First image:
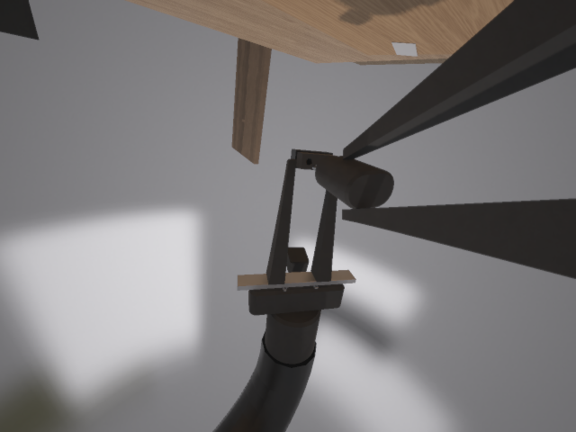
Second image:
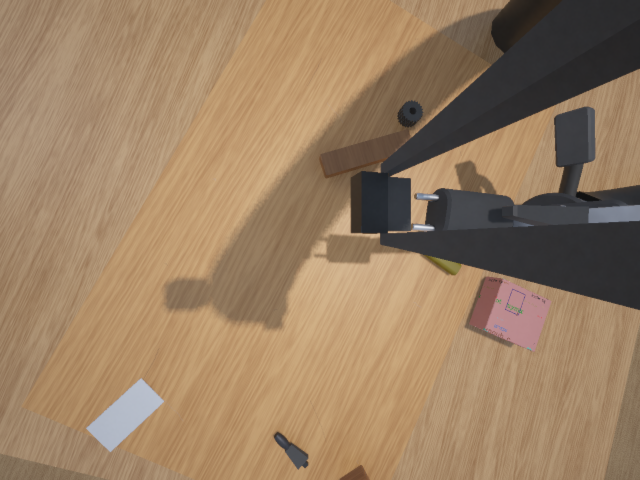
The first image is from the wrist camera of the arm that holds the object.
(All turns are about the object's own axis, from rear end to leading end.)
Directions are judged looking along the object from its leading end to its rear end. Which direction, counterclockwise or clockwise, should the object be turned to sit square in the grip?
Counterclockwise
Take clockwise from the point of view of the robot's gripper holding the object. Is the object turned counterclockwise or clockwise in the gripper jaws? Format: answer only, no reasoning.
Counterclockwise
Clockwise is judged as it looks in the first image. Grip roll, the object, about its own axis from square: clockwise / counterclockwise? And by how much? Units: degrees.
8° counterclockwise
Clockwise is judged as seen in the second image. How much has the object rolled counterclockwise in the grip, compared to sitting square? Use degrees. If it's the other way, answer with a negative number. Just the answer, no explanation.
-8
